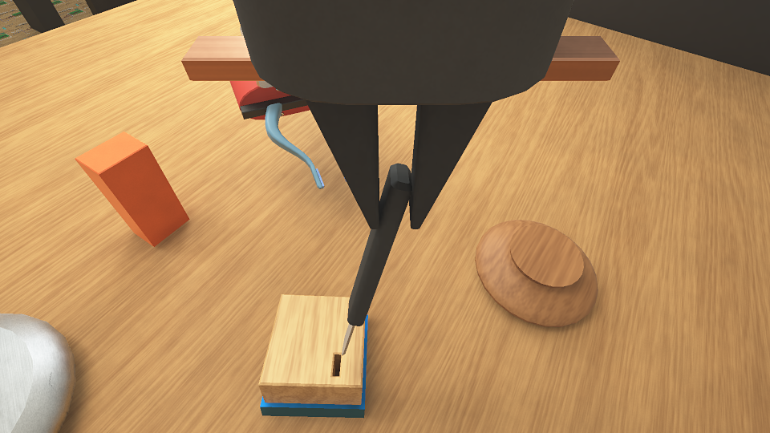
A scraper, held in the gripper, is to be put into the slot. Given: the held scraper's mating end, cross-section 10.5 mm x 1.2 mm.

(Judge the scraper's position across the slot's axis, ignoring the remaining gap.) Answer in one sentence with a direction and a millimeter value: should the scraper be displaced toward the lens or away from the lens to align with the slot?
It should be displaced 1.7 mm away from the lens.
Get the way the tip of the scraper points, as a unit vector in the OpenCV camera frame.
[-0.25, 0.77, 0.59]
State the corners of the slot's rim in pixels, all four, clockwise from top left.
x=334, y=353, x=341, y=353, x=339, y=375, x=332, y=375
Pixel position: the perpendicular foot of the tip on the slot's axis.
x=336, y=350
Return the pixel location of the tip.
x=342, y=352
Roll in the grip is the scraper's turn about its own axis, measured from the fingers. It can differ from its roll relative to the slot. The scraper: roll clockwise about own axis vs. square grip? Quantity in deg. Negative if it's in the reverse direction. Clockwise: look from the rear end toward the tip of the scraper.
-1
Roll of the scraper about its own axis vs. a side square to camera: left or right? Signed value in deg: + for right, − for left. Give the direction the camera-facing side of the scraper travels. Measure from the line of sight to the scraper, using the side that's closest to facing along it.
12
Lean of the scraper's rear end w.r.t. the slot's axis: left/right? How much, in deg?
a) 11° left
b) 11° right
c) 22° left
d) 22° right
b
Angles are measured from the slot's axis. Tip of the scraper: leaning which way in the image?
Left
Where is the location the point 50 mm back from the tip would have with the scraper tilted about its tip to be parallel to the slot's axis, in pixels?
x=341, y=301
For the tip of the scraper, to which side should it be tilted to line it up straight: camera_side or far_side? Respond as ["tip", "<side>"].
["tip", "far_side"]
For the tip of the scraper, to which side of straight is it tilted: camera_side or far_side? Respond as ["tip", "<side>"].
["tip", "camera_side"]
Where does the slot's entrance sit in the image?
x=336, y=364
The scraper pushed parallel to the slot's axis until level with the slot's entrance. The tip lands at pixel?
x=342, y=366
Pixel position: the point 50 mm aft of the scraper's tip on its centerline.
x=361, y=296
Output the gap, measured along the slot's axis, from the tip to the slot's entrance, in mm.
17.4 mm
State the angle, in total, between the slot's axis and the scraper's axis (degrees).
11°
